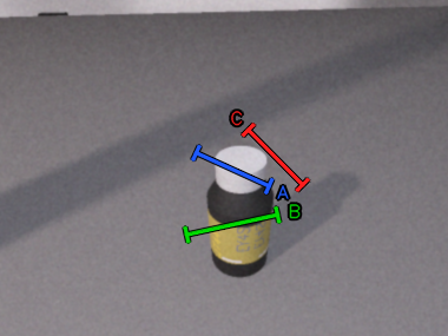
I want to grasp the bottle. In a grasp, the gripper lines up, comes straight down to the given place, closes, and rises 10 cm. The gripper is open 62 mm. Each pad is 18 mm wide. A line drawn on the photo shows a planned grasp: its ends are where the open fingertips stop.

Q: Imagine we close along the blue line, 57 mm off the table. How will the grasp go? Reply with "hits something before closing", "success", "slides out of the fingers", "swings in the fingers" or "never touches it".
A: hits something before closing
